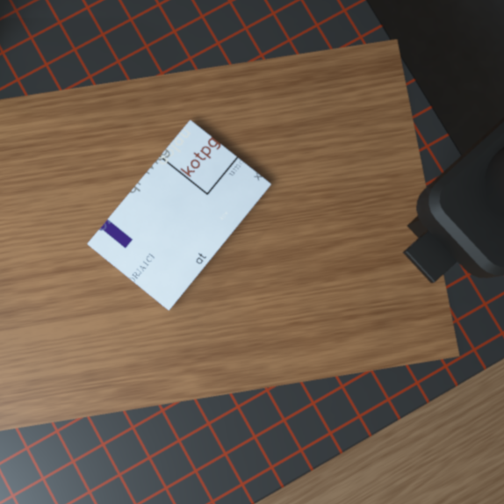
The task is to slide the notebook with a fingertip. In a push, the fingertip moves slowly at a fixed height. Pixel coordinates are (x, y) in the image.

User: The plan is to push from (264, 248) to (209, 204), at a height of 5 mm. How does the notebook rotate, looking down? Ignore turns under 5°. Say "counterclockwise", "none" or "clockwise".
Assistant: counterclockwise

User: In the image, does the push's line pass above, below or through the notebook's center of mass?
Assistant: Above it

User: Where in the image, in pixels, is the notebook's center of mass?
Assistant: (179, 214)

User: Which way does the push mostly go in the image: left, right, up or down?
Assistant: left
